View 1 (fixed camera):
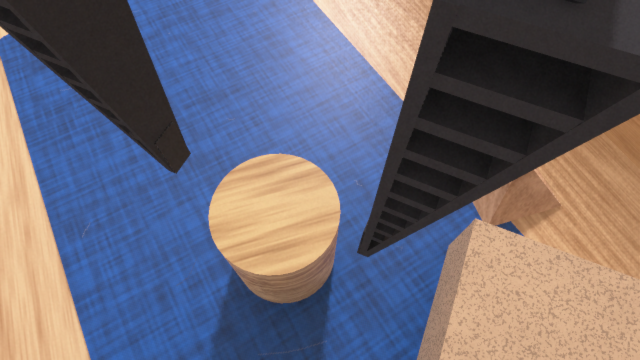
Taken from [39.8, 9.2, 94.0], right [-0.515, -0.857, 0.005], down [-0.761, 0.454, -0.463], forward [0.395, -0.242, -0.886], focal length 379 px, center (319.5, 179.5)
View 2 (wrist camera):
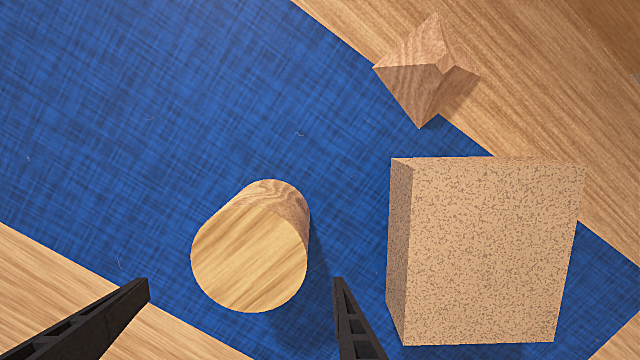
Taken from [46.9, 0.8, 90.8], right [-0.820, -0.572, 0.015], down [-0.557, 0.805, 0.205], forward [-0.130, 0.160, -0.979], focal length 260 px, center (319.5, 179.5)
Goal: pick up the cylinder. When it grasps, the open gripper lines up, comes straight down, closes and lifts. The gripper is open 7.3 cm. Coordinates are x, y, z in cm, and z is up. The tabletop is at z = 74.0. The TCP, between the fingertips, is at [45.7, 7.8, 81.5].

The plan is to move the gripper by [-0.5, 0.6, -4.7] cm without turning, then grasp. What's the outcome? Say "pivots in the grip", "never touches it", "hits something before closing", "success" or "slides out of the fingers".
success
